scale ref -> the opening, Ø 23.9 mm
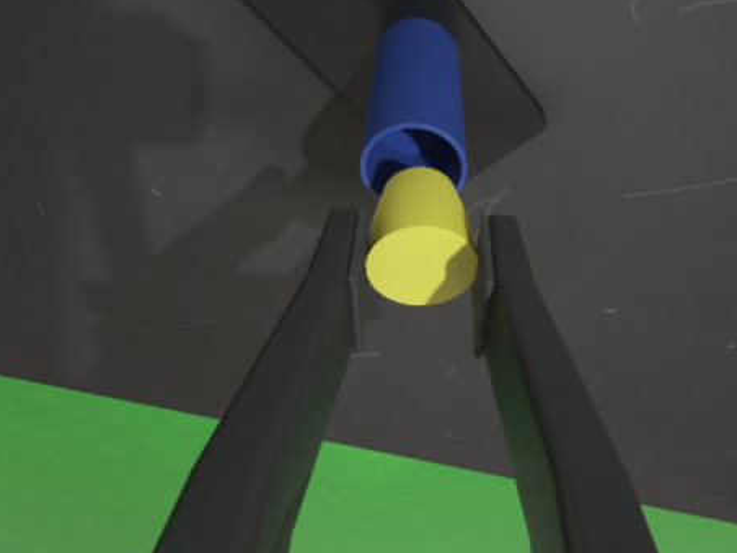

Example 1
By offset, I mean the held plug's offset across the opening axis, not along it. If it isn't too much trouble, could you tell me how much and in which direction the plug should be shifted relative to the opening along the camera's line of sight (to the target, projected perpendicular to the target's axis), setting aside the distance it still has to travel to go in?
5 mm toward the camera
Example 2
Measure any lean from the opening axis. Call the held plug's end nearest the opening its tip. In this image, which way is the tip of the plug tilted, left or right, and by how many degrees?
Left, 2 degrees
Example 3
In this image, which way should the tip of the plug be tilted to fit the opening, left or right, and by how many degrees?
Right, 2 degrees
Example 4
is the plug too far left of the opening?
no
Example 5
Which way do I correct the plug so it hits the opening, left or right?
left
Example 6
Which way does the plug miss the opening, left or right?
right
